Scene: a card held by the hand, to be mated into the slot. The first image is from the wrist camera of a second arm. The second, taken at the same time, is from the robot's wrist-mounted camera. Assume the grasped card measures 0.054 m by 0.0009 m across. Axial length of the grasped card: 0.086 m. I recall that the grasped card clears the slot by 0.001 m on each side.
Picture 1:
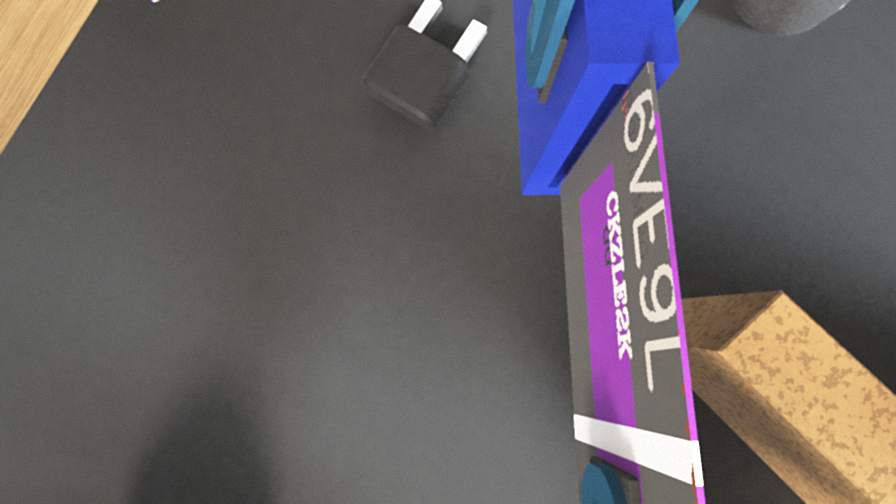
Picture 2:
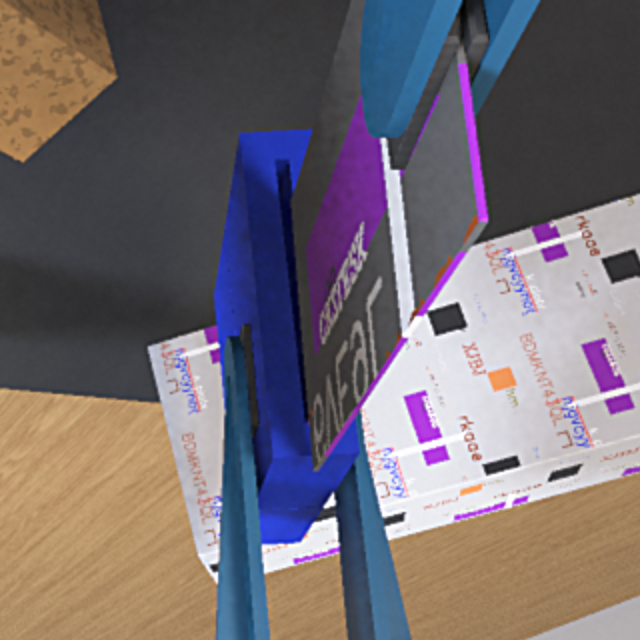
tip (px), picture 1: (595, 137)
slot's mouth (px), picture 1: (578, 147)
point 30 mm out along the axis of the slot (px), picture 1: (587, 270)
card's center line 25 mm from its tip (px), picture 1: (604, 249)
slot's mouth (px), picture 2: (296, 285)
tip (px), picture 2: (303, 331)
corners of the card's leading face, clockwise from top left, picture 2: (291, 208), (295, 208), (317, 464), (312, 464)
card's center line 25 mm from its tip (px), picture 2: (331, 267)
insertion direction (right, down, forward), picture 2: [0.00, 0.28, 0.96]
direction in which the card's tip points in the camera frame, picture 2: [-0.01, 0.25, 0.97]
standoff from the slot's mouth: 2.8 mm
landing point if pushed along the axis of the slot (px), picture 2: (301, 338)
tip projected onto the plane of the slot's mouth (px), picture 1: (594, 126)

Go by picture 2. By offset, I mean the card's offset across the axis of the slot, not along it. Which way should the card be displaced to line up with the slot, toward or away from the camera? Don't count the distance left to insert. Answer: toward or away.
away

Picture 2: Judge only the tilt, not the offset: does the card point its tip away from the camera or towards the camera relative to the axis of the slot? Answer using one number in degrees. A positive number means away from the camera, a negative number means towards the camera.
1

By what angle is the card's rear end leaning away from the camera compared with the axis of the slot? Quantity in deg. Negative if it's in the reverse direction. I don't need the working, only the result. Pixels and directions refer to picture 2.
-1

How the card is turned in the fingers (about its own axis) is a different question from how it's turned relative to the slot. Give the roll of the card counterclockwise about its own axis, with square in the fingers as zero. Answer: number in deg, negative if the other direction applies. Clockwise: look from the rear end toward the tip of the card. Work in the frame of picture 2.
0

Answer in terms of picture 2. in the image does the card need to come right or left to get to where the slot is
left

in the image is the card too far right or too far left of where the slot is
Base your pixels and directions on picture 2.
too far right

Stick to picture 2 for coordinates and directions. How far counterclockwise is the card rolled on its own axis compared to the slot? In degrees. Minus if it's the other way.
-1

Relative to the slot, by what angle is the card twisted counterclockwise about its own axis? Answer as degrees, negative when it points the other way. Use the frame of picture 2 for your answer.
-1

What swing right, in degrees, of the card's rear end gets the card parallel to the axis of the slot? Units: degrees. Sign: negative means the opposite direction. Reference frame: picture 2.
-1

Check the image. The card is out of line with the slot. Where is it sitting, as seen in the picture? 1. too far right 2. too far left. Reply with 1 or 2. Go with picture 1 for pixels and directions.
1

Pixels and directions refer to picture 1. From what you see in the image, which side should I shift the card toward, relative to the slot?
The left
